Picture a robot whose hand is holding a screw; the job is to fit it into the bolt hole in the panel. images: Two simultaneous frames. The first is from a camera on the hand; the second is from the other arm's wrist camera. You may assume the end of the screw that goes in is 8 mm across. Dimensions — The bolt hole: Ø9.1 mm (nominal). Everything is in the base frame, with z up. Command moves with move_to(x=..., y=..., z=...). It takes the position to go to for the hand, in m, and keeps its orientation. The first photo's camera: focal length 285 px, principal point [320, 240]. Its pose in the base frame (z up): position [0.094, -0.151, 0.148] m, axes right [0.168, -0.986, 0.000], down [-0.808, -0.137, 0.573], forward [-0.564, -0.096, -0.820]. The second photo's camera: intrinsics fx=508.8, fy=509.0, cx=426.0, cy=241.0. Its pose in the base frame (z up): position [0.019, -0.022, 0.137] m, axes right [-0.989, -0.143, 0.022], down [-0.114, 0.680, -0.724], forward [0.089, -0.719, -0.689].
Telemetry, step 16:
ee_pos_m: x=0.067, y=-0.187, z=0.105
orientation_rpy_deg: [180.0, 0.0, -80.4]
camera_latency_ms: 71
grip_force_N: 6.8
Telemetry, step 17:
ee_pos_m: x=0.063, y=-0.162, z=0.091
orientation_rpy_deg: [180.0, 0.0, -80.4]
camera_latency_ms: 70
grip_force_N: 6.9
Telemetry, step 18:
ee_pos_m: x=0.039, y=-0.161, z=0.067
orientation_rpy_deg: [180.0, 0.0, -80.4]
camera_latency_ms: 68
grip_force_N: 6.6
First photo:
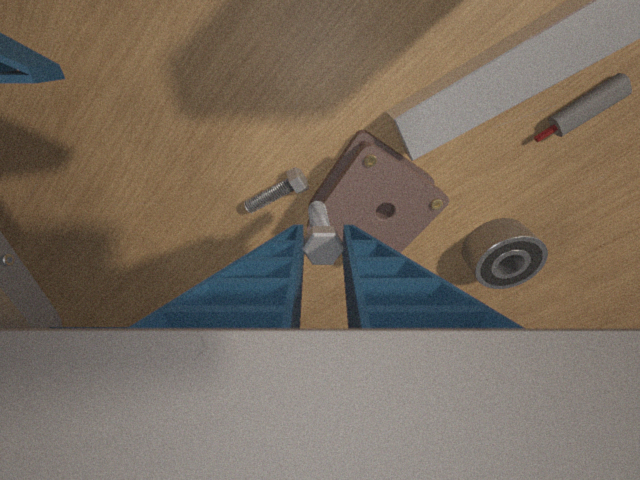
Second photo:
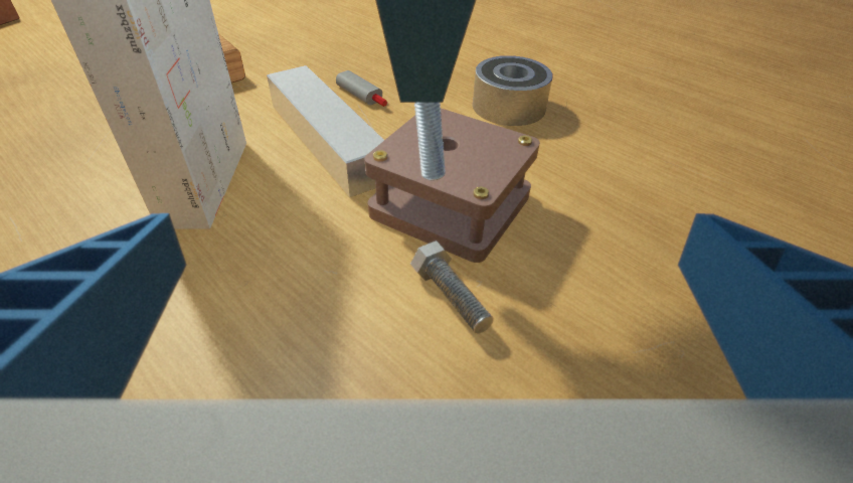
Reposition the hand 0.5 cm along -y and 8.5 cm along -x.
move_to(x=-0.046, y=-0.166, z=0.067)
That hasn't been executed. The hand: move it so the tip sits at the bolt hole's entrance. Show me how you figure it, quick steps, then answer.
Now at x=0.039, y=-0.161, z=0.067
Move by x=-0.001, y=-0.033, z=-0.009
x: 0.039 - 0.001 = 0.038
y: -0.161 - 0.033 = -0.194
z: 0.067 - 0.009 = 0.058
Answer: move_to(x=0.038, y=-0.194, z=0.058)
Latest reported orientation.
[180.0, 0.0, -80.4]
